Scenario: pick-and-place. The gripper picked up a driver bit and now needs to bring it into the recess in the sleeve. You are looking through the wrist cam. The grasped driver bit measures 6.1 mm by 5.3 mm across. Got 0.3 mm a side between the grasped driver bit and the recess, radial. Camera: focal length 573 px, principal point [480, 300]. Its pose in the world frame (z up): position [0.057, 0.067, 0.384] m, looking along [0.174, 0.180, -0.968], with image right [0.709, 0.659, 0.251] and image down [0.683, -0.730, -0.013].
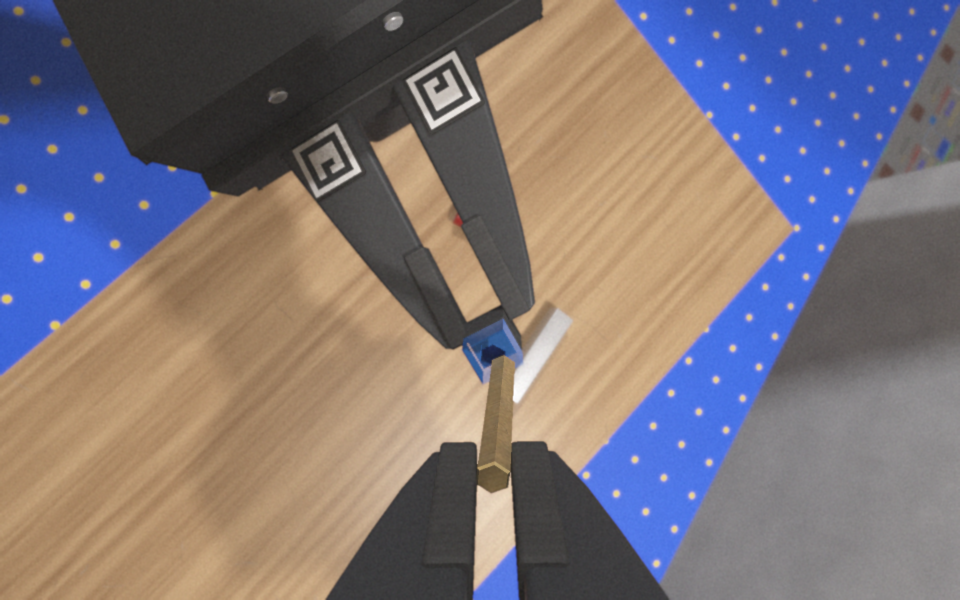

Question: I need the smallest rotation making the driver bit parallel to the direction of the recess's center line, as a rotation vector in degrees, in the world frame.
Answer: [-2, 1, 0]
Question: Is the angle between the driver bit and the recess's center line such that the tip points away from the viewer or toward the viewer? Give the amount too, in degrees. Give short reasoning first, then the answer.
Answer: If it were straight, the driver bit would be seen about 23° from end-on
It's seen about 24° from end-on
Its tail end leans 24 - 23 = 1° away from the viewer, so its tip points toward the viewer
Final answer: 1° toward
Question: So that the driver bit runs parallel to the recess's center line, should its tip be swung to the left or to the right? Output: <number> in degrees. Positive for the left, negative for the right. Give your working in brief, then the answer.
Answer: Tip at [503, 366]
30 mm back along its center line: [496, 435]
If it were straight, that would be at [502, 432]
The difference has a component of 5.8 px to the left
At about 5.52 px/mm, that's 5.8 / 5.52 = 1.1 mm
Its tail end leans asin(1.1 / 30) = 2° that way, so its tip points to the right
Final answer: +2
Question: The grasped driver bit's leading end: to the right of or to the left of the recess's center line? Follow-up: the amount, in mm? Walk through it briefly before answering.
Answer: Tip at [503, 366], recess at [492, 357]
Gap along the axis ≈ 9.1 mm
Pushed straight in, it lands at [503, 351]
Its miss has a component of 10.4 px to the right
Scale that way ≈ 4.05 px/mm
Offset = 10.4 / 4.05 = 2.6 mm
Final answer: 2.6 mm right
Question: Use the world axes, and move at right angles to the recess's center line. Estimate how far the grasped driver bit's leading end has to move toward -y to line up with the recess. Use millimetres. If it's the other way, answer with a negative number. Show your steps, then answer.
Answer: Move to the right ≈ -2.6 mm, along [0.72, 0.63, 0.28]
Move away from the viewer ≈ 1.7 mm, along [0.69, -0.66, -0.30]
y: -2.6 × 0.63 + 1.7 × -0.66 = -2.8 mm
Final answer: +2.8
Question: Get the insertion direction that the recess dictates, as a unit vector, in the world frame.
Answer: [0.00, 0.41, -0.91]
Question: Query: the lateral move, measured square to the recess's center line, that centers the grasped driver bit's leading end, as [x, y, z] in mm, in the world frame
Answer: [-0.7, -2.7, -1.2]
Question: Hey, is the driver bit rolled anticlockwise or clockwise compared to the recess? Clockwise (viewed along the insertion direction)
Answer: Clockwise
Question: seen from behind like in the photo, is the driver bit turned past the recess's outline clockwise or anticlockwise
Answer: clockwise
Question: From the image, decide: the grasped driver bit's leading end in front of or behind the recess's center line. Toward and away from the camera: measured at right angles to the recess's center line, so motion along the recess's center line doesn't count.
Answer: In front
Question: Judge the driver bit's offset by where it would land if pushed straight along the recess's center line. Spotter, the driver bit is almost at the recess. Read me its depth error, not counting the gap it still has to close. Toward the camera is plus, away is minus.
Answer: +1.7 mm
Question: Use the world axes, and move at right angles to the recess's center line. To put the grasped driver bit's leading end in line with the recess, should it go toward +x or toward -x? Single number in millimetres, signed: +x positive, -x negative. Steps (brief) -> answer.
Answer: Move to the right ≈ -2.6 mm, along [0.72, 0.63, 0.28]
Move away from the viewer ≈ 1.7 mm, along [0.69, -0.66, -0.30]
x: -2.6 × 0.72 + 1.7 × 0.69 = -0.7 mm
Final answer: -0.7
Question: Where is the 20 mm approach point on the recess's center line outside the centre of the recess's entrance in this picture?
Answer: [490, 393]
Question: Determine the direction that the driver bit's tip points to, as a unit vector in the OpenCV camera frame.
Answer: [0.08, -0.30, 0.95]
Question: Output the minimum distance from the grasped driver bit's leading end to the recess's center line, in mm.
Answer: 3.1
